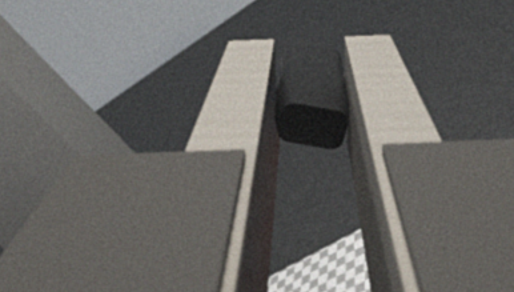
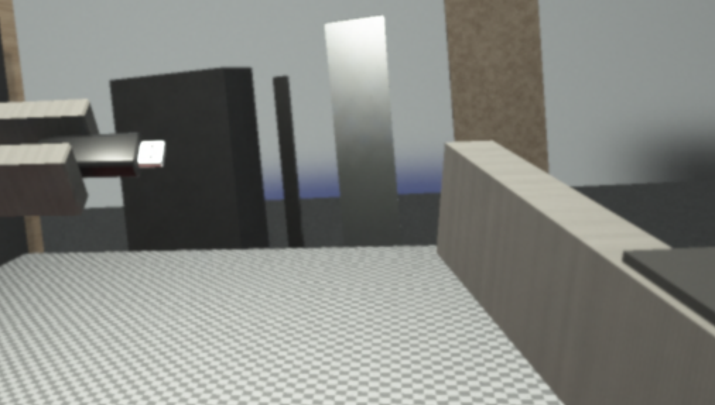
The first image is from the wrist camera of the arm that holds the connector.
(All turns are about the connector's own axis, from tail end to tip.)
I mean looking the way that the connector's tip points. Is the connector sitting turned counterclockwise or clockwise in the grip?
clockwise
